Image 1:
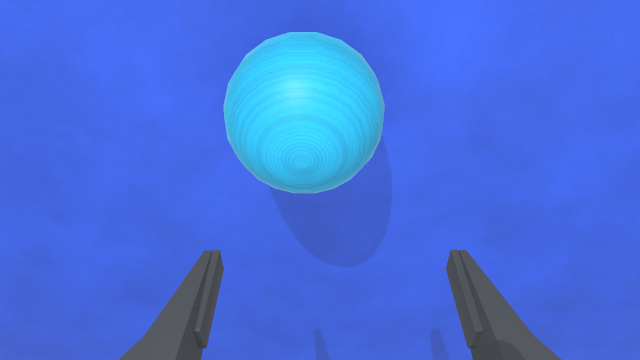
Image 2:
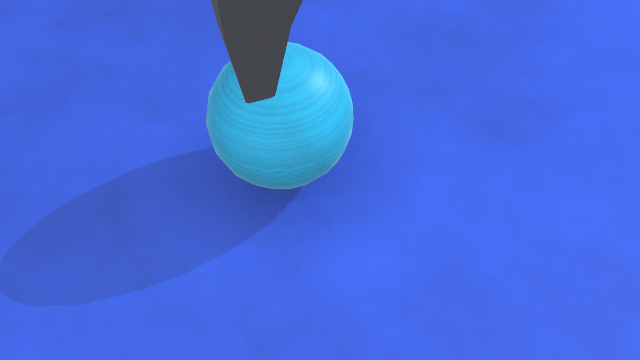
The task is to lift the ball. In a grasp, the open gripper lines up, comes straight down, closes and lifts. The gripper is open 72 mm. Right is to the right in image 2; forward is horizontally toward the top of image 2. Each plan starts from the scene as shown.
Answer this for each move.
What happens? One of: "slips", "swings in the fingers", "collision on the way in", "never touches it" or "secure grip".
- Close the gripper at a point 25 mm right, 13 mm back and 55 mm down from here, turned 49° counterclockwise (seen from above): collision on the way in
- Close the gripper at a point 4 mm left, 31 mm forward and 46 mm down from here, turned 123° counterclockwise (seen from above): slips
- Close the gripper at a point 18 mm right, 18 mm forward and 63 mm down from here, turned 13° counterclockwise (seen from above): secure grip
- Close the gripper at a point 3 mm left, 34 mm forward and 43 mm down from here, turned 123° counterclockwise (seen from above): slips
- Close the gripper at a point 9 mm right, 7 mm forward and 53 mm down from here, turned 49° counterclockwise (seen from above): secure grip
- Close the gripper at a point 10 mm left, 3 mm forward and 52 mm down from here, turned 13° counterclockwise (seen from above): slips
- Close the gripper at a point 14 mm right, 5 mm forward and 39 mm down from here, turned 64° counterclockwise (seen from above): slips
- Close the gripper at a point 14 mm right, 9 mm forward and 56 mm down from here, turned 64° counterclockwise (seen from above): secure grip
